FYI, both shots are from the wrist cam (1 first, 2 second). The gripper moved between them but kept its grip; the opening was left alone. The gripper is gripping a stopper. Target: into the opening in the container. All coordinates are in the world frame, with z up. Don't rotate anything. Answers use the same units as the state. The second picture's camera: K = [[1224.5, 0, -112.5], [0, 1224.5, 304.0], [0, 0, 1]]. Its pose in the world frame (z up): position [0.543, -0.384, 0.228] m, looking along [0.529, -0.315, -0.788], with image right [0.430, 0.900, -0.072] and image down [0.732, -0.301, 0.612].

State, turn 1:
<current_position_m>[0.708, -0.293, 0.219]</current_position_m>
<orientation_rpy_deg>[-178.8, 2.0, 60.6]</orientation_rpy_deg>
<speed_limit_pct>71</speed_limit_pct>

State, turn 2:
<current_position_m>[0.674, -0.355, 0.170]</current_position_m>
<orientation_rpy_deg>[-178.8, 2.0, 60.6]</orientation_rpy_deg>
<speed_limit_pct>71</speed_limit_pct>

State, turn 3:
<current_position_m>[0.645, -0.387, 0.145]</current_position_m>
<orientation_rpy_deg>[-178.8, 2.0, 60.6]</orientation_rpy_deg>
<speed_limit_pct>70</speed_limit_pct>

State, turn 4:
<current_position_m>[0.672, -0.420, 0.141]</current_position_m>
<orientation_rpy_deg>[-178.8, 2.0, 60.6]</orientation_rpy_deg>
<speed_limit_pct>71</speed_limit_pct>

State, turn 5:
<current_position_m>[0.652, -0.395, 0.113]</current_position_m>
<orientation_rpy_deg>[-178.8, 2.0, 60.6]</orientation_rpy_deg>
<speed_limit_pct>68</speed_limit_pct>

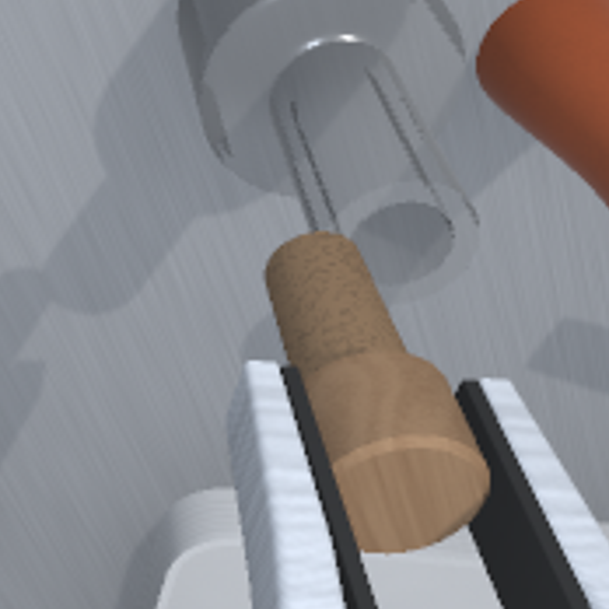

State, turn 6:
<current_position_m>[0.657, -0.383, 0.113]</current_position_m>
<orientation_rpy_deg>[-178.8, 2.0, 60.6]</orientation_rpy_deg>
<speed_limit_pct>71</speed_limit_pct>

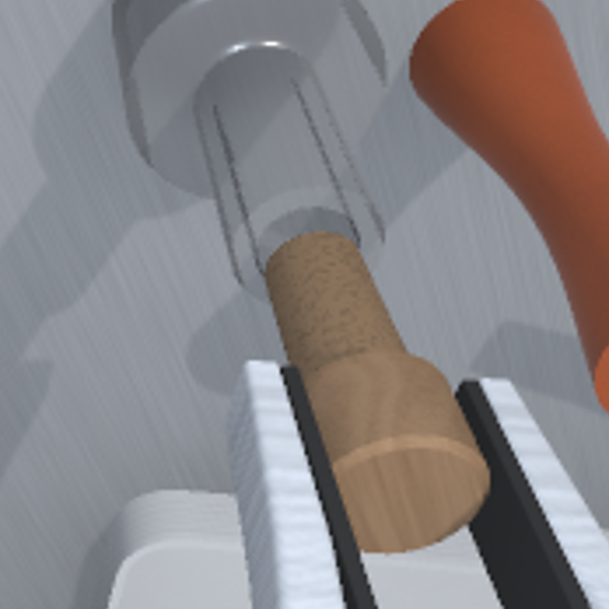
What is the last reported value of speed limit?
71%

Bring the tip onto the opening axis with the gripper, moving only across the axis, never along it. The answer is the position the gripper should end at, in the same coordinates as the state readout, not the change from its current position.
[0.657, -0.383, 0.113]

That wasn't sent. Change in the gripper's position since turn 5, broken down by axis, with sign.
[0.005, 0.012, 0.000]
